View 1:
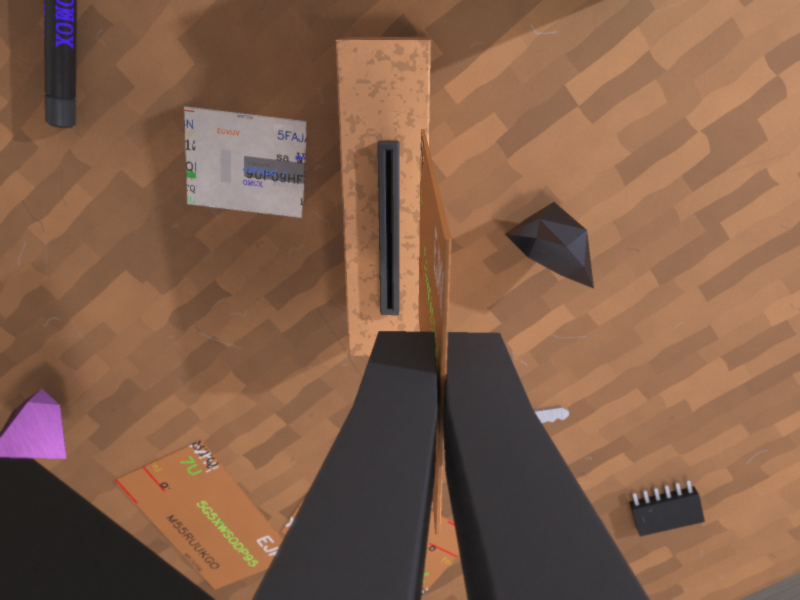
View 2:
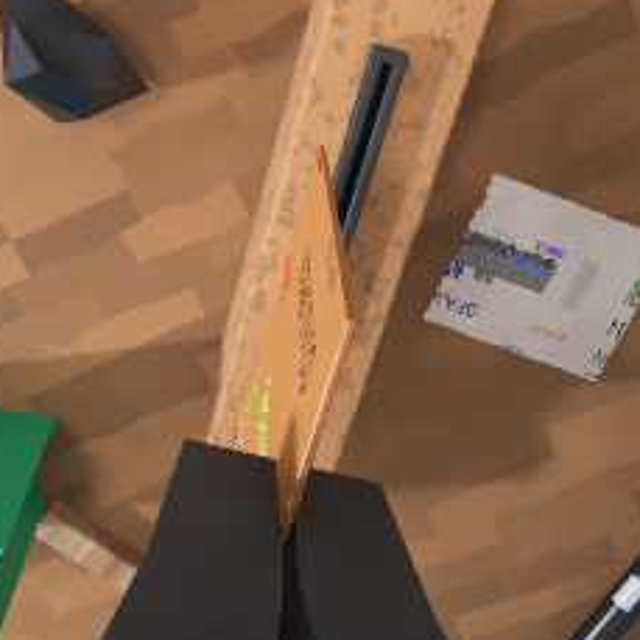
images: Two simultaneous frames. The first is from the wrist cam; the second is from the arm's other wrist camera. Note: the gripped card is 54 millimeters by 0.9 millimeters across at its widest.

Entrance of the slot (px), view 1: [388, 234]
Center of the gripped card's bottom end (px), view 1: [421, 227]
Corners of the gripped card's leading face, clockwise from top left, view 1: [420, 134], [424, 134], [421, 308], [418, 308]
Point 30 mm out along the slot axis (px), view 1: [383, 268]
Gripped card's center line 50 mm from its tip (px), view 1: [430, 303]
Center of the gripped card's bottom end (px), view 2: [277, 302]
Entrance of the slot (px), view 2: [343, 211]
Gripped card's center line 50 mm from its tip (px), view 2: [272, 425]
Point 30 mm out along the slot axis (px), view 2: [359, 256]
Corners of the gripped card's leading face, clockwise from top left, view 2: [317, 153], [322, 154], [241, 434], [236, 433]
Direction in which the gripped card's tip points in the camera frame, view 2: [0.08, -0.40, 0.91]
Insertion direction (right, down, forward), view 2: [0.04, -0.42, 0.91]
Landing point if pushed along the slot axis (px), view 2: [273, 255]
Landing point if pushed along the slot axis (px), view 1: [421, 200]

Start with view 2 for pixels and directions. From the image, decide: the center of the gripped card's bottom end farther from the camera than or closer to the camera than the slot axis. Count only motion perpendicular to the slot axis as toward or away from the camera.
Farther

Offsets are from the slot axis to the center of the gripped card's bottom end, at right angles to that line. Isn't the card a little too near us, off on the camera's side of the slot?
No

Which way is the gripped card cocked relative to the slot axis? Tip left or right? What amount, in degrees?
Right, 2 degrees

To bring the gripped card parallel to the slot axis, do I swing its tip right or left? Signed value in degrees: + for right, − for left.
-2

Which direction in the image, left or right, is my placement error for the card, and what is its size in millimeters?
Left, 14.8 mm

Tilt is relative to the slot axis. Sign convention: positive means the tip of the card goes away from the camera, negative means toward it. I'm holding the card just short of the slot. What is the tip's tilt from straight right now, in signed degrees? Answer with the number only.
2

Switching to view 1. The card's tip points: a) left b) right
a
